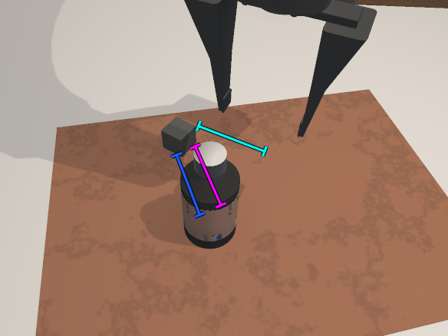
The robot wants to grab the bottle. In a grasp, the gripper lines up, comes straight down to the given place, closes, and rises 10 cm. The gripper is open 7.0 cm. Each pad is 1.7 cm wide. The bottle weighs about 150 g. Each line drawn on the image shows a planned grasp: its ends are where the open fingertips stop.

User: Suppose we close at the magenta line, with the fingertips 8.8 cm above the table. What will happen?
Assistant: It's held firmly, and lifts cleanly.
